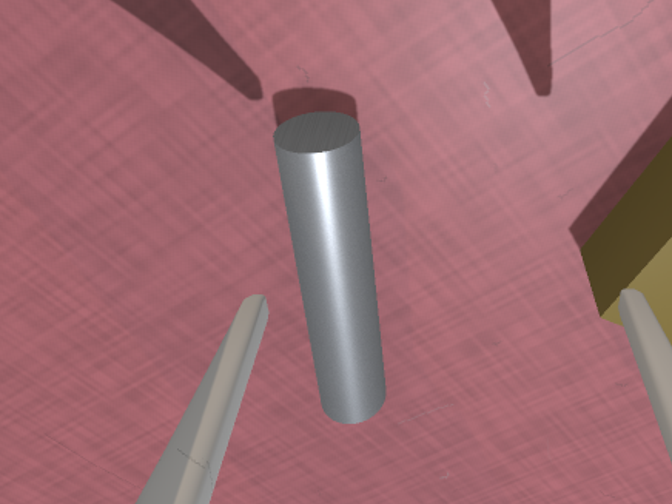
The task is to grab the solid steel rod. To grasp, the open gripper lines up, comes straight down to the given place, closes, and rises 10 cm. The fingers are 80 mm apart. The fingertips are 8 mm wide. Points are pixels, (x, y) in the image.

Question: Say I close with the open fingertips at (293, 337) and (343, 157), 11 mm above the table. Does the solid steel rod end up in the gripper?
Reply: No.
